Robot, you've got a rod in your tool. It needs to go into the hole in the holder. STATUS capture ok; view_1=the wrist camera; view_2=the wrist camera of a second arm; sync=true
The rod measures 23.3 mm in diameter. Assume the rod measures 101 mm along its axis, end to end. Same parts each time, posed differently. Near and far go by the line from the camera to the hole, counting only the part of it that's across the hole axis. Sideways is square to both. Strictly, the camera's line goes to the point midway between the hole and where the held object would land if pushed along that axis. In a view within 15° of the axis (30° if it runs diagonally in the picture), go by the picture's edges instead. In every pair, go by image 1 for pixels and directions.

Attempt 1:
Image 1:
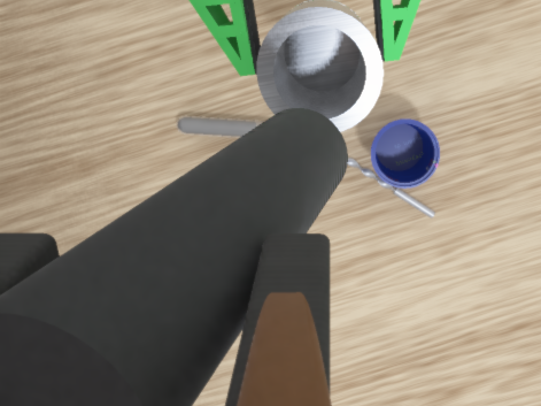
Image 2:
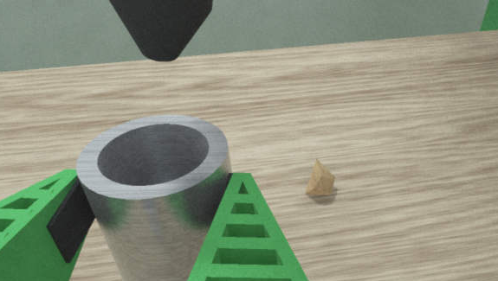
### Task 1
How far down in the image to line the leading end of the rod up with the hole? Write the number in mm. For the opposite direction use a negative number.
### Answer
-14
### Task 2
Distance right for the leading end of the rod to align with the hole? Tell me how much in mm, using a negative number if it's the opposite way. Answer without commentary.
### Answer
+1
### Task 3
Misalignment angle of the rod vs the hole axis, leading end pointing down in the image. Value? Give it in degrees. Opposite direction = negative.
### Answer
+1.3
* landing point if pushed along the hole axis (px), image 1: [318, 119]
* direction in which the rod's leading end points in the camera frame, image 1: [0.18, -0.37, 0.91]
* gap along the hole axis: 21 mm

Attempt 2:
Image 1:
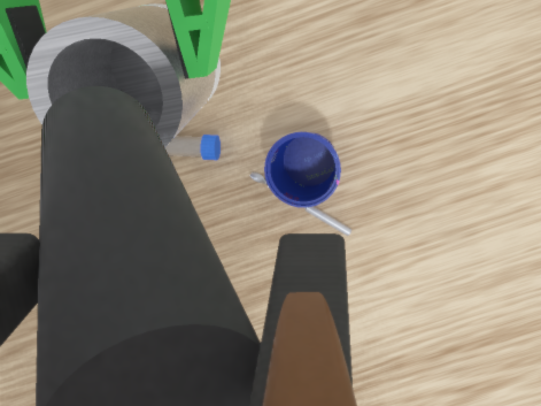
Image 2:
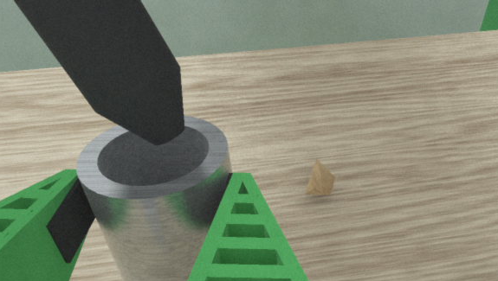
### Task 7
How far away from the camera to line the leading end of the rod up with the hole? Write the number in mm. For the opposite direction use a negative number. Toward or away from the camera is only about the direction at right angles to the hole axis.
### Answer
-5
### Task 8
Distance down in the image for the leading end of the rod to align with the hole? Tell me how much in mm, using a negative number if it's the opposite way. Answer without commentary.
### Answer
-3
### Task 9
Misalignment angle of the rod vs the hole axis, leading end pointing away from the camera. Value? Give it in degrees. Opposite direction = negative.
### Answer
+19.5
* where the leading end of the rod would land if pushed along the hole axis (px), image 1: [99, 115]
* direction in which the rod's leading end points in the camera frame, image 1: [-0.47, -0.43, 0.77]
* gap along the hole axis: 2 mm

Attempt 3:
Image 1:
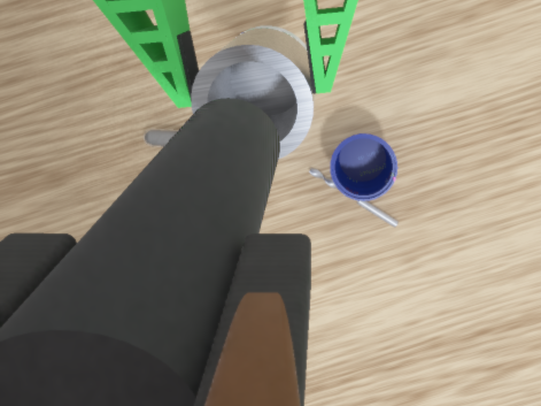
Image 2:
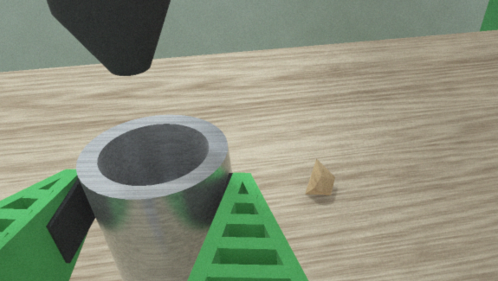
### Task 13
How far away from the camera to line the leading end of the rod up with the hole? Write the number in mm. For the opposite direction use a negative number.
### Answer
0
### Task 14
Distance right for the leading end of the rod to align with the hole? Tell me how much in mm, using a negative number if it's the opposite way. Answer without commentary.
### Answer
0
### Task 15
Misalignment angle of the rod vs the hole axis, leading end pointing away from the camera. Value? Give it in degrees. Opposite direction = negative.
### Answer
0.0
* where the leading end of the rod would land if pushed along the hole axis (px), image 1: [252, 106]
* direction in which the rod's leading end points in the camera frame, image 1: [-0.07, -0.41, 0.91]
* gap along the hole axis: 23 mm
